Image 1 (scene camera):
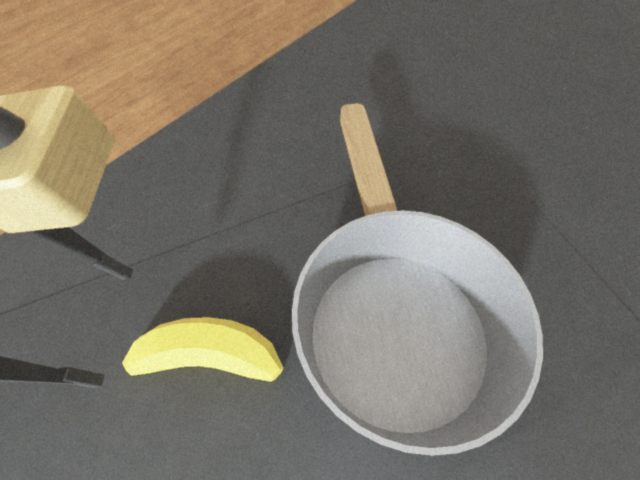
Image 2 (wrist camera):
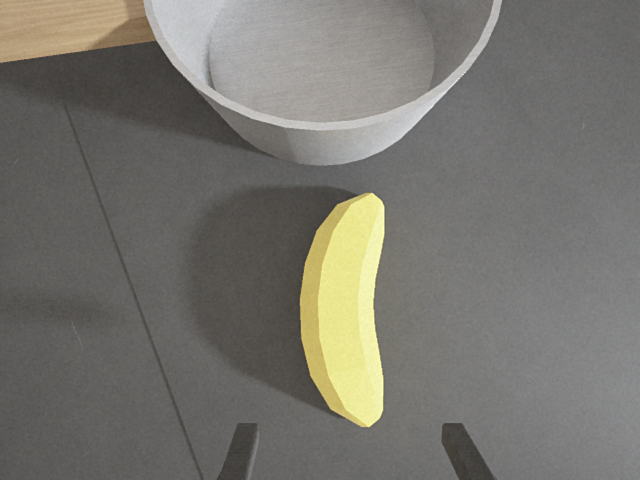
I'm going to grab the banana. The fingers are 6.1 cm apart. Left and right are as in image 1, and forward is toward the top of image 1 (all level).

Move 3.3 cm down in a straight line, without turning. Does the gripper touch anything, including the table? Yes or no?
No
